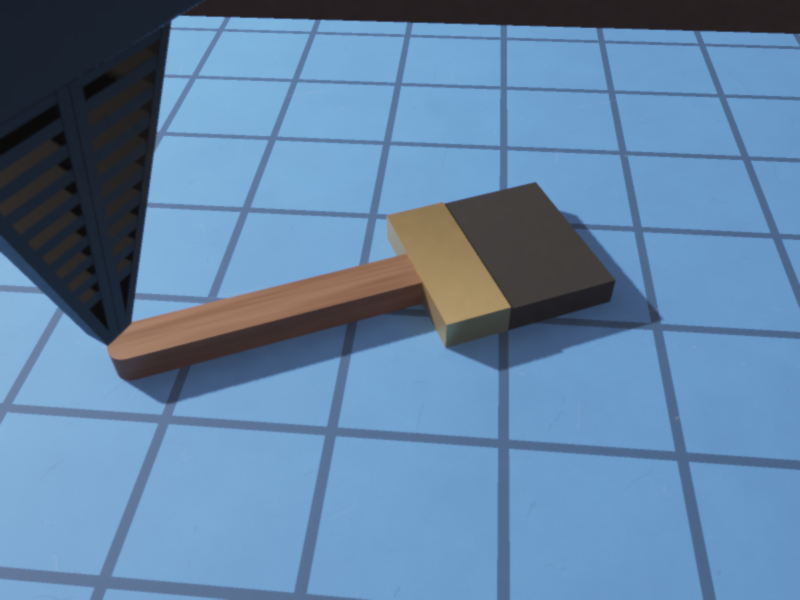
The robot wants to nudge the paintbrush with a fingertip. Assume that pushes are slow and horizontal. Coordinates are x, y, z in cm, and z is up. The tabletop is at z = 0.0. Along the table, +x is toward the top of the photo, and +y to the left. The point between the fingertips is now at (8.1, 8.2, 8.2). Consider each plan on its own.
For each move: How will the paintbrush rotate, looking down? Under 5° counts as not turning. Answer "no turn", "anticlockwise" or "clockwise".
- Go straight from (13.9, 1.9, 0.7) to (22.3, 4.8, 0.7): clockwise
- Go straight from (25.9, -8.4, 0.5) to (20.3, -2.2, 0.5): no turn
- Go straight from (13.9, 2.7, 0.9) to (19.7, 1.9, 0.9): clockwise
